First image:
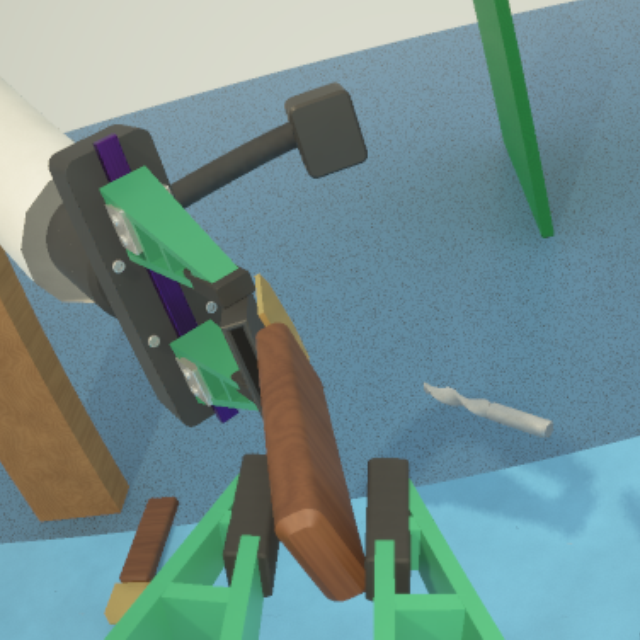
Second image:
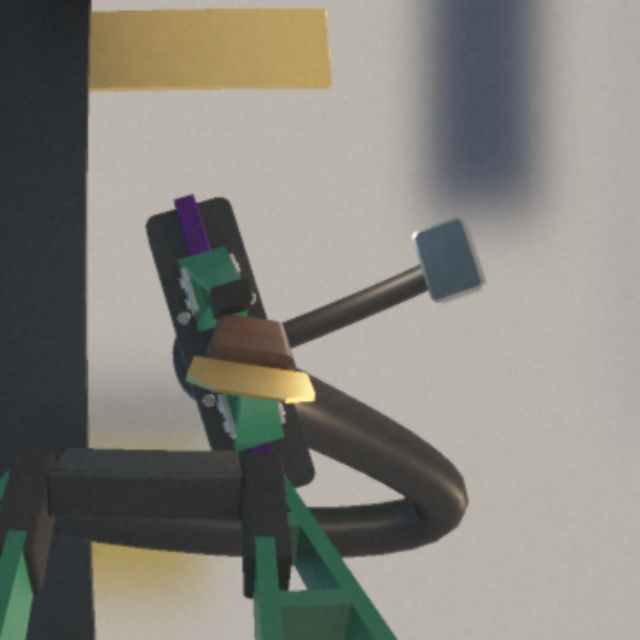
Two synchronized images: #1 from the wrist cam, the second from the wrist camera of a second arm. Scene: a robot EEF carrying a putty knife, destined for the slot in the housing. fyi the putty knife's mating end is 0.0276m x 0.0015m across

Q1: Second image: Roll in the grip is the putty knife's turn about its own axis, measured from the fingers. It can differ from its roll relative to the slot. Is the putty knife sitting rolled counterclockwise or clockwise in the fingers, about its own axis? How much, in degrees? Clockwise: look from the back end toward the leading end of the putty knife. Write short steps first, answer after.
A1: Across its leading end, its midline runs from (214, 390) to (285, 401)
Square in the fingers, that would run from (216, 406) to (284, 384)
So it's rolled about 27° counterclockwise
=> counterclockwise, 27°

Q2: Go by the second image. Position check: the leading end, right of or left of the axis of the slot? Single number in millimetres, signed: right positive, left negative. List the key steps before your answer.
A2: Leading end at (250, 395), slot at (152, 468)
Gap along the axis ≈ 2.0 mm
Pushed straight in, it lands at (250, 397)
Its miss has a component of 98.2 px right
Scale that way ≈ 4.97 px/mm
Offset = 98.2 / 4.97 = 19.8 mm
=> 19.8

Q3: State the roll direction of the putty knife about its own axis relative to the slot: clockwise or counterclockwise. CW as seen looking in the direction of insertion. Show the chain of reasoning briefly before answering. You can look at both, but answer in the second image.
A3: Across its leading end, its midline runs from (214, 390) to (285, 401)
Matched to the slot, that would run from (214, 395) to (286, 395)
So it's rolled about 9° counterclockwise
=> counterclockwise

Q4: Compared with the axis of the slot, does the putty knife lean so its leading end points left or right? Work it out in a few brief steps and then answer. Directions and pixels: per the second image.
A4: Leading end at (250, 395)
50 mm back along its center line: (250, 356)
If it were straight, that would be at (240, 369)
The difference has a component of 9.5 px right
At about 3.8 px/mm, that's 9.5 / 3.8 = 2.5 mm
Its back end leans asin(2.5 / 50) = 3° that way, so its leading end points left
=> left

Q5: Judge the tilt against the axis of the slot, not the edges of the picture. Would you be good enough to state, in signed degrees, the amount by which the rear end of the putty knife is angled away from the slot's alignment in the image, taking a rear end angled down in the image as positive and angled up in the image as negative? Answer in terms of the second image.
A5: -4°

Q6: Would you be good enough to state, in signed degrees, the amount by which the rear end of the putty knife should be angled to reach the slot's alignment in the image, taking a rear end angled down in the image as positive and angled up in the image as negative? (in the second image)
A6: +4°

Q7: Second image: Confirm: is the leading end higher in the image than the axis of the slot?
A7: yes

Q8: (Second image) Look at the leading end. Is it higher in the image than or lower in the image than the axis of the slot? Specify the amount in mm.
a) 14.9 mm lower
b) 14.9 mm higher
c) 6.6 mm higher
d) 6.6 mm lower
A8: b

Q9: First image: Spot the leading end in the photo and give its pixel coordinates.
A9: (280, 304)

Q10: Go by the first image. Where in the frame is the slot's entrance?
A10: (254, 372)

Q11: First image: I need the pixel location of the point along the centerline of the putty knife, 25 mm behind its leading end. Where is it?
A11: (286, 344)

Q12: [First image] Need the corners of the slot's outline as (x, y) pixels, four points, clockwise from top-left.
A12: (229, 332), (242, 328), (278, 409), (266, 413)

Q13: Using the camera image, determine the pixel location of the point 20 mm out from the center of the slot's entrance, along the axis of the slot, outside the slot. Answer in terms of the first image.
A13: (254, 411)

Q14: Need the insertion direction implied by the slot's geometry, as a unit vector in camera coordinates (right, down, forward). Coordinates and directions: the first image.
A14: [-0.16, -0.36, 0.92]

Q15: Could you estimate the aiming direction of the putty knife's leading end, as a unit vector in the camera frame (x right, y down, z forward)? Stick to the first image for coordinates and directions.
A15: [-0.22, -0.29, 0.93]

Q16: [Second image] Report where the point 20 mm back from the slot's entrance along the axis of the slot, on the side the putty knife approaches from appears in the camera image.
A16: (158, 449)

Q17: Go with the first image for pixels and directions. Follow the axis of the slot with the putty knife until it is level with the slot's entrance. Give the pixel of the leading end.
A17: (280, 300)

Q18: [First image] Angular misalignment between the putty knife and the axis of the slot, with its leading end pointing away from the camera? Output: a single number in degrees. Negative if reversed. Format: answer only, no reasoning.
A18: 4

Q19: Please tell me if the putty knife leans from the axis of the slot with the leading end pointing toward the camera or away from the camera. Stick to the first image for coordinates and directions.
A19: away

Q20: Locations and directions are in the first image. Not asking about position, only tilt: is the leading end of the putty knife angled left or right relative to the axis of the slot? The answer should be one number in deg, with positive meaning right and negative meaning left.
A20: -3

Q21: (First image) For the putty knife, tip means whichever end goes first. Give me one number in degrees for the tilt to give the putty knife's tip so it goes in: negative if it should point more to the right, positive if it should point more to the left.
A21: -3°
